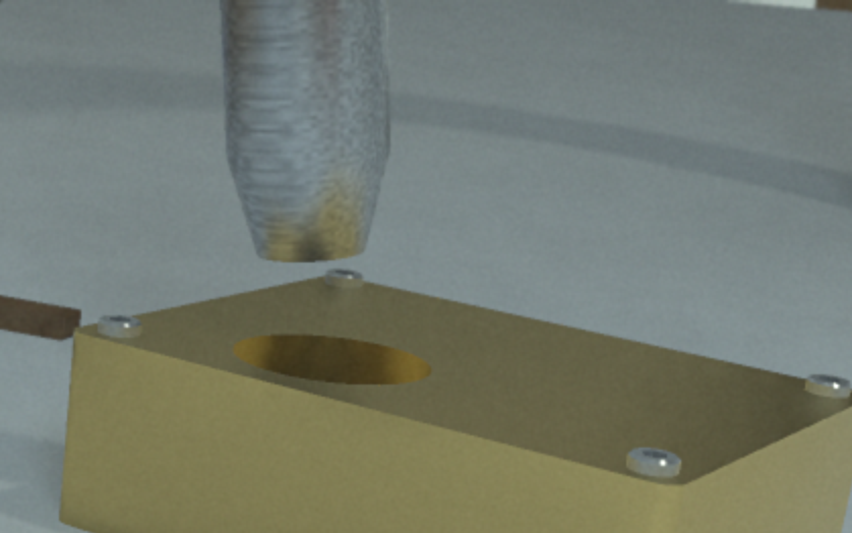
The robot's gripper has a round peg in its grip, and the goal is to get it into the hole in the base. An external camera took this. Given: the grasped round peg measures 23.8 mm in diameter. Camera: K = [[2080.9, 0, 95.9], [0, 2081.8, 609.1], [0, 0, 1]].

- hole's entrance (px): [331, 358]
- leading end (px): [310, 251]
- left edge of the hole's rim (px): [232, 347]
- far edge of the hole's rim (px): [333, 336]
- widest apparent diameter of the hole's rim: 200 px
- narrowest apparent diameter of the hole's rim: 46 px
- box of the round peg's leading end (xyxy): [257, 241, 365, 262]
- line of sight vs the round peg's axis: 79°
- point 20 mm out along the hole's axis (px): [349, 218]
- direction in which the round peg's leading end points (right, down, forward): [0.06, 0.94, 0.34]
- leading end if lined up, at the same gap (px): [342, 277]
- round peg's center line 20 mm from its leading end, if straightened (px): [327, 114]
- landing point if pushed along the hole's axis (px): [301, 328]
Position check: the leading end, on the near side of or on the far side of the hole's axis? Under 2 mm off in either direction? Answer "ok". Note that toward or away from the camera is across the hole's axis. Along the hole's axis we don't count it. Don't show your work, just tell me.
far side
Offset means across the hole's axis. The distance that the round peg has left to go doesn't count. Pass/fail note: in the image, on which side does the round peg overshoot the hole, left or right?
Left
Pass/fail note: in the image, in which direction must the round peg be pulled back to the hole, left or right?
Right
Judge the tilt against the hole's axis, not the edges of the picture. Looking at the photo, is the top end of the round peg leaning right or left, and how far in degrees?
Left, 8°
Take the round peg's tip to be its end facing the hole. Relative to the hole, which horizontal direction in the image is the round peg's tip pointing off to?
Right
